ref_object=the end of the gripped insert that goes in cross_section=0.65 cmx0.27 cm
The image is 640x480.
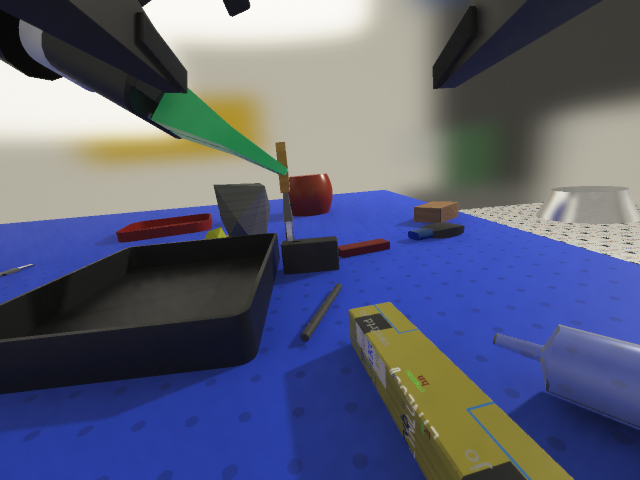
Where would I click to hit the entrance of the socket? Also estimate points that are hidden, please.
(295,241)

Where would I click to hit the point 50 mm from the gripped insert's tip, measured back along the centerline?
(283,177)

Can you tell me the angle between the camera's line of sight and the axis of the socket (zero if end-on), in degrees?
76.1°

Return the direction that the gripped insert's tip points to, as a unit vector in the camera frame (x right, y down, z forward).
[0.09, 0.99, 0.08]

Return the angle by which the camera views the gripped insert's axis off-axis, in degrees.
85.6°

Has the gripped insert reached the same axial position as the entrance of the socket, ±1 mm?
yes

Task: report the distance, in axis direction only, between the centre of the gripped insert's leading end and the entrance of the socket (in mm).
0.8 mm

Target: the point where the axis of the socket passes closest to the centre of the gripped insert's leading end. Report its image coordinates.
(295,240)

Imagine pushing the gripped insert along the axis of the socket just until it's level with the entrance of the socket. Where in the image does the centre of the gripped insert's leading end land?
(290,242)

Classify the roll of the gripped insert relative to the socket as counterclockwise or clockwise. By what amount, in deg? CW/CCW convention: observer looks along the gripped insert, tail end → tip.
Can't tell exactly from this view: probably between 22.0° clockwise and 34.0° counterclockwise. I'd look again from closer, or from another side.

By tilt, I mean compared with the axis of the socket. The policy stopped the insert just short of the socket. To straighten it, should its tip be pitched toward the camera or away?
Its tip should be pitched away from the camera.

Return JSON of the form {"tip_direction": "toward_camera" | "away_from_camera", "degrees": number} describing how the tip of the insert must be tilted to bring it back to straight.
{"tip_direction": "away_from_camera", "degrees": 9.3}

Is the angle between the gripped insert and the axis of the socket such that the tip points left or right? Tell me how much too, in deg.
left, 0.6°

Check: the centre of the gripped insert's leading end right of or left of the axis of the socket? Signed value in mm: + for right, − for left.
-4.3

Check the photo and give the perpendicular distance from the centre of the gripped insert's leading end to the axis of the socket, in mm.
4.3 mm
